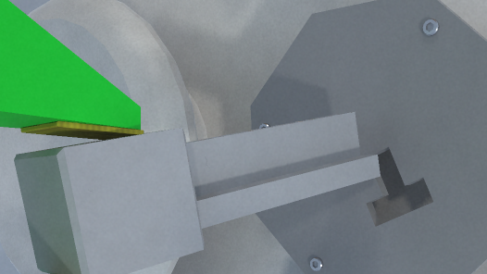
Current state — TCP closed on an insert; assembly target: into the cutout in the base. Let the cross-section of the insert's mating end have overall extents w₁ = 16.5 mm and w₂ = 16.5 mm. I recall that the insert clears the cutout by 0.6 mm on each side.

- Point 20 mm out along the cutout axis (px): (352,188)
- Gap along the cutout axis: 9.5 mm

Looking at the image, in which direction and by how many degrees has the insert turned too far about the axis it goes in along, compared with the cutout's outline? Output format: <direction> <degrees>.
clockwise 21

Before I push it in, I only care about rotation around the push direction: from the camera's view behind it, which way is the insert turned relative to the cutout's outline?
Clockwise

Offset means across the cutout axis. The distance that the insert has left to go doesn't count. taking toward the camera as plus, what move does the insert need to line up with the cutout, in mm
+5.5 mm
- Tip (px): (351,145)

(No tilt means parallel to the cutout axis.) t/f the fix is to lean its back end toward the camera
true
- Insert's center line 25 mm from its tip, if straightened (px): (295,146)
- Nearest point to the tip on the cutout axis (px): (373,185)

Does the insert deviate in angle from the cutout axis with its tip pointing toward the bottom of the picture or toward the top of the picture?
Up

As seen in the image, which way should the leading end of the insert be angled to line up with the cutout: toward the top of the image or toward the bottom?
bottom
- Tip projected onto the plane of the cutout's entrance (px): (368,144)
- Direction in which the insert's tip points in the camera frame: [0.76, -0.22, 0.61]
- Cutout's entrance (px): (390,183)
